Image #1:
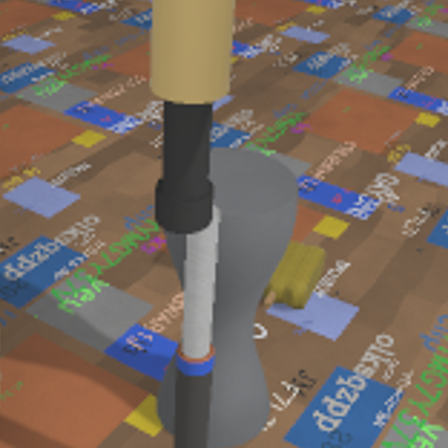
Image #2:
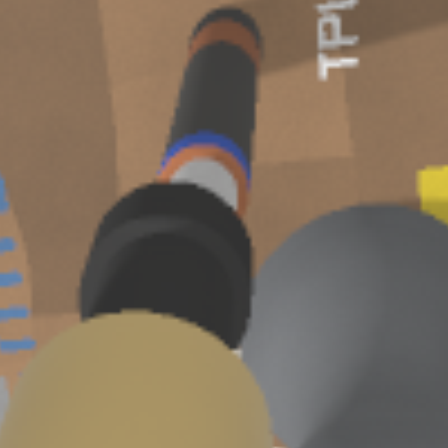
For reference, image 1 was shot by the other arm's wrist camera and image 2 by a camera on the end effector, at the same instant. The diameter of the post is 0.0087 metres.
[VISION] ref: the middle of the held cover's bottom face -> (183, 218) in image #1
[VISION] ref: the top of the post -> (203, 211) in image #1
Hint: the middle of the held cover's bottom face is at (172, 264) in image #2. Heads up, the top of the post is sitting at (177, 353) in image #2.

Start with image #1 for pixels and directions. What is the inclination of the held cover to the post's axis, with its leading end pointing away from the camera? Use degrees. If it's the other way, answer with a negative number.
0
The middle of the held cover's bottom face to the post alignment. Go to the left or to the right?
right
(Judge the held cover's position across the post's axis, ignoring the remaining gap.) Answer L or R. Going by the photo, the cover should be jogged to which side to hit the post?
R
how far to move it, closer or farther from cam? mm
farther, 7 mm
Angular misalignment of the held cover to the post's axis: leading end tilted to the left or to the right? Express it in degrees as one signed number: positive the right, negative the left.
0
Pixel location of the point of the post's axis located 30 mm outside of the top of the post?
(209, 113)
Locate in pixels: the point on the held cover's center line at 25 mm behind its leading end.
(187, 135)
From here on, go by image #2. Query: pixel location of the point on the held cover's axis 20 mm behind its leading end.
(156, 347)
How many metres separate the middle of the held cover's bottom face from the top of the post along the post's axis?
0.002 m
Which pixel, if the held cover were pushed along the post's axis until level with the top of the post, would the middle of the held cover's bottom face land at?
(173, 257)
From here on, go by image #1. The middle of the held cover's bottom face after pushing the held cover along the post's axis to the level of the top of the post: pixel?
(183, 225)
